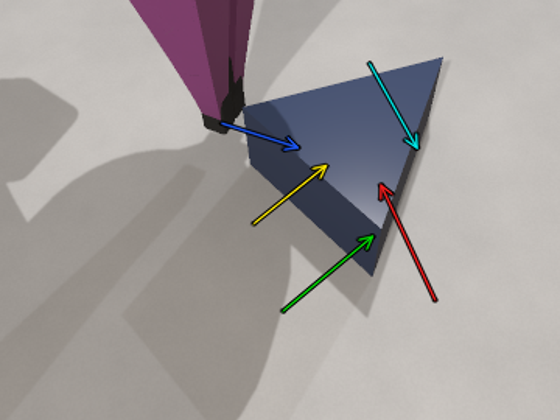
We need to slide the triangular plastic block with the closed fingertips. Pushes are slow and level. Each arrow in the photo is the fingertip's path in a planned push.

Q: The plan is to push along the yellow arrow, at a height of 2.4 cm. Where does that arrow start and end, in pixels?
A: From [253, 223] to [326, 165]

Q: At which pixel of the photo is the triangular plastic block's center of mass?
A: [354, 154]

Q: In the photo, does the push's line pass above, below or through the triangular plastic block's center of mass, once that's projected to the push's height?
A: Through it

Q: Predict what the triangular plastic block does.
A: It slides along with almost no turn.
